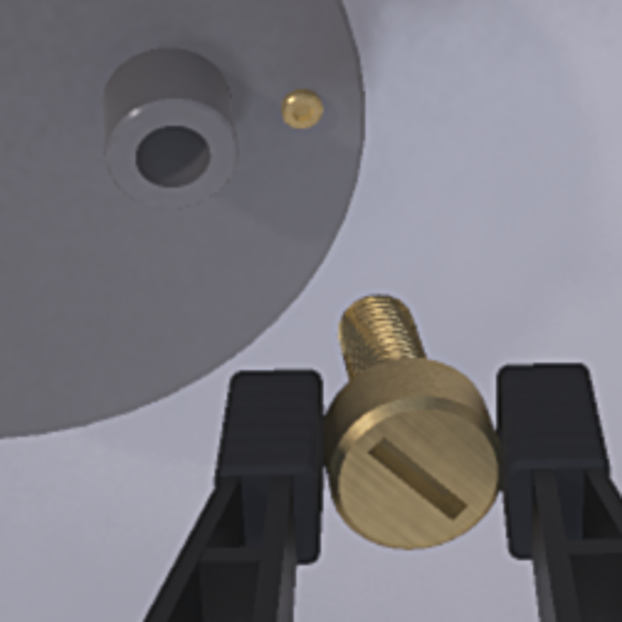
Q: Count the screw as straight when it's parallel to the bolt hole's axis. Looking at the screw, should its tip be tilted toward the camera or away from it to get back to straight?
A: toward
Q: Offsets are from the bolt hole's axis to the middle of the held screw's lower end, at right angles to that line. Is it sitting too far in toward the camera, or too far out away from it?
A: Too far out away from it
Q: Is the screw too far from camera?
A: Yes
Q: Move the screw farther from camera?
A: No
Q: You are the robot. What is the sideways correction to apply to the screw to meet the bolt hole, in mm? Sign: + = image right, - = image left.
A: -17.6 mm
